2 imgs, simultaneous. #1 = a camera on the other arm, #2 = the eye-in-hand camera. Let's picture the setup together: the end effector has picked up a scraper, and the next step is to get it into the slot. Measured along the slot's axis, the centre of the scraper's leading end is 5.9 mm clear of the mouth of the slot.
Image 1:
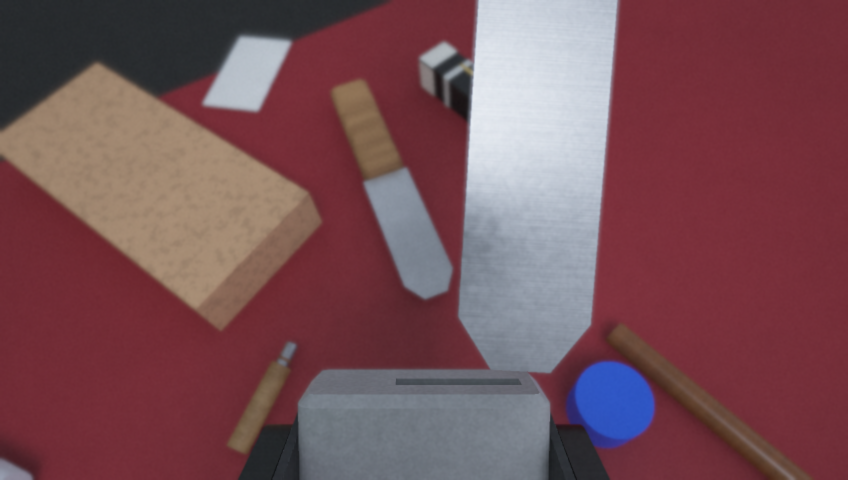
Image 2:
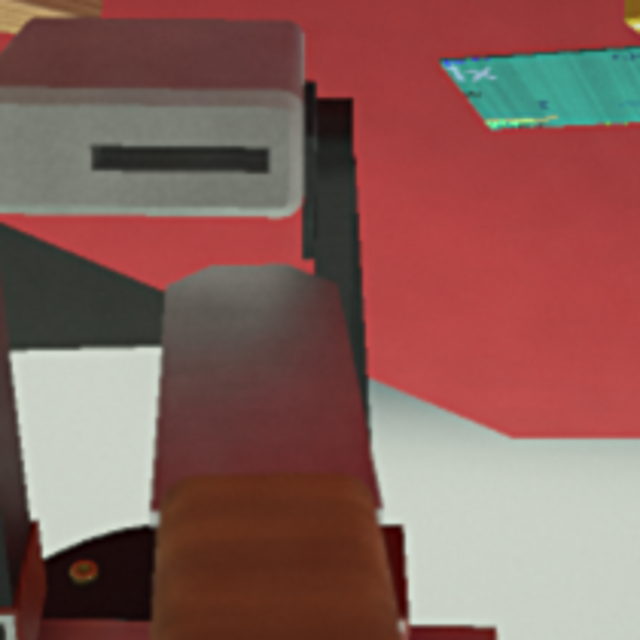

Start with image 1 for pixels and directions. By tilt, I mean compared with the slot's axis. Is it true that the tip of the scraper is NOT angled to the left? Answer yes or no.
no
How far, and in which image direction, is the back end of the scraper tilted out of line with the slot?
3° to the right
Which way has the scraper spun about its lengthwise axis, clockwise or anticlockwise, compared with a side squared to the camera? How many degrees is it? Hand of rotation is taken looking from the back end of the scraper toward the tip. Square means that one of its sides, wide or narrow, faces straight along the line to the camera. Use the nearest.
12° anticlockwise
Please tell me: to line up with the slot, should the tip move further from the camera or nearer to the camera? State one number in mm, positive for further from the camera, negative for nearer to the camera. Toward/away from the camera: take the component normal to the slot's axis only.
10.8
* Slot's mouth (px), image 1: (457, 381)
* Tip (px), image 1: (520, 370)
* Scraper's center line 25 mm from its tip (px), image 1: (531, 210)
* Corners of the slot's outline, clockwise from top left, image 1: (396, 378), (518, 378), (521, 384), (395, 384)
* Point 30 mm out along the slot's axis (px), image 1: (458, 214)
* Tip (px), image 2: (250, 267)
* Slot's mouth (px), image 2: (180, 159)
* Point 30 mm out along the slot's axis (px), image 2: (159, 237)
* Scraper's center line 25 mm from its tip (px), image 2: (255, 346)
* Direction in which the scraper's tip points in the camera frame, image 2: [-0.05, -0.35, 0.94]
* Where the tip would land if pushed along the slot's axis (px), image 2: (251, 251)
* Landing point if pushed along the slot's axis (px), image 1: (519, 407)
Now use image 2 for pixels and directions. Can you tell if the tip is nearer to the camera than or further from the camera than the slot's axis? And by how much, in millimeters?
10.3 mm further
